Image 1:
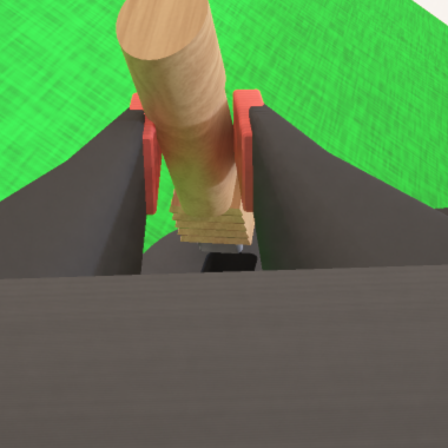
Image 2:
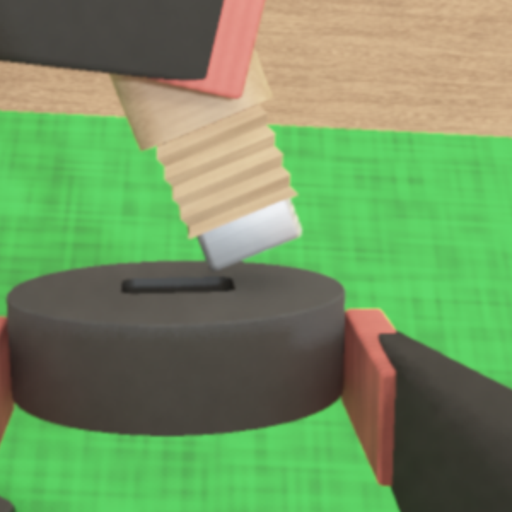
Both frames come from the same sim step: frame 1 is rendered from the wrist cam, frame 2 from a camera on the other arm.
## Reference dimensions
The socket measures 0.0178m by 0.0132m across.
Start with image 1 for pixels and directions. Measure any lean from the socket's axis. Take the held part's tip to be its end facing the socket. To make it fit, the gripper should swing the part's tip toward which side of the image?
Left
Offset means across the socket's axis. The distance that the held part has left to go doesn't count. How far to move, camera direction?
13 mm toward the camera.
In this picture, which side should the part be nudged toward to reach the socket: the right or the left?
It should be nudged toward the left.
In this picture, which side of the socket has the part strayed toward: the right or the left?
It has strayed toward the right.
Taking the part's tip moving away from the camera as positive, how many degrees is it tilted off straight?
20°
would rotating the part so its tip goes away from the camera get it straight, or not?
no
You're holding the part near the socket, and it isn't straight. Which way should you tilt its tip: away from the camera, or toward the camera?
toward
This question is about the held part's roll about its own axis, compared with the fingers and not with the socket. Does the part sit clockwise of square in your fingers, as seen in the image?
Yes
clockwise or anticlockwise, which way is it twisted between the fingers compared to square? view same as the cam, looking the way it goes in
clockwise
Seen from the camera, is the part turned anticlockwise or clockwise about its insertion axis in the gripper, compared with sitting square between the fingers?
Clockwise
